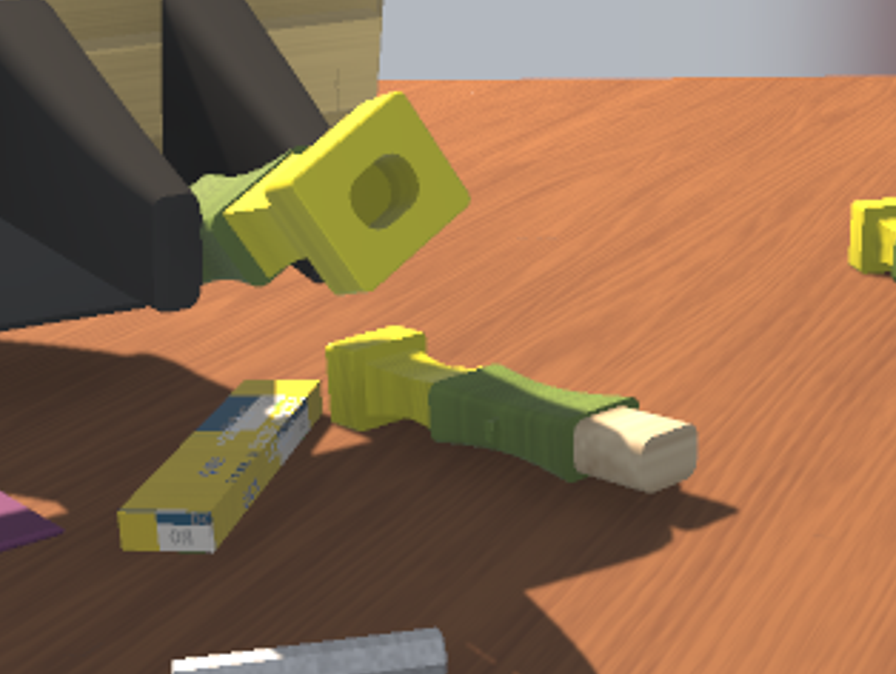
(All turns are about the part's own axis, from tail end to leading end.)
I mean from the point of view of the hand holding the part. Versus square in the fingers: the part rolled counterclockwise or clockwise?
Clockwise
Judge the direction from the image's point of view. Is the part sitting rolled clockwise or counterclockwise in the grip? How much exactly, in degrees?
Counterclockwise, 28°
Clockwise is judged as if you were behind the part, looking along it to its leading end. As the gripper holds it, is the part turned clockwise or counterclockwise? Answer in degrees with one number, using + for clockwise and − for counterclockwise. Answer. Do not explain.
28
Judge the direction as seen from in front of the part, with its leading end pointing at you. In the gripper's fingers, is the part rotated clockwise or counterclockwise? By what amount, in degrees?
Counterclockwise, 28°
